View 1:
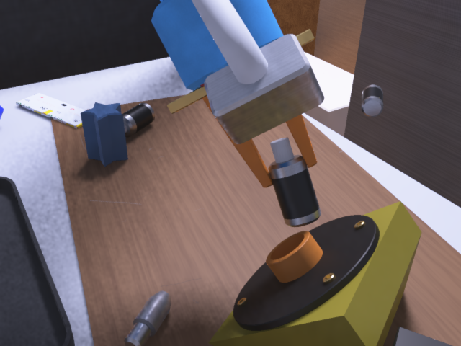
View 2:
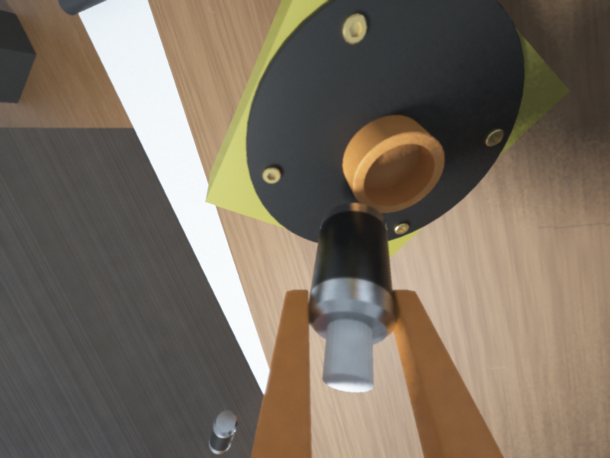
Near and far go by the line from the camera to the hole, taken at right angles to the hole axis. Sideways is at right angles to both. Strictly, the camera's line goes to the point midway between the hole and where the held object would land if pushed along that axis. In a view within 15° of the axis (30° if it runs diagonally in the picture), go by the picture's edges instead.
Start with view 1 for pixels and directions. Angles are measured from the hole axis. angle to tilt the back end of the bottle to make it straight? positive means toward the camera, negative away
-2°
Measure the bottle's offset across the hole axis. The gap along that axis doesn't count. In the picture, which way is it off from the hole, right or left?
right
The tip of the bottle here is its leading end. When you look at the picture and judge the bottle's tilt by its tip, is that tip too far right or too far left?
The tip is too far left.
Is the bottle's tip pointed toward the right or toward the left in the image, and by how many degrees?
Toward the left, 17°
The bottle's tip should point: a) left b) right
b
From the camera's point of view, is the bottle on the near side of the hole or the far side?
The far side.
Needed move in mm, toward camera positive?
13 mm
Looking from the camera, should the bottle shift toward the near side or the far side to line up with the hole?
Near side
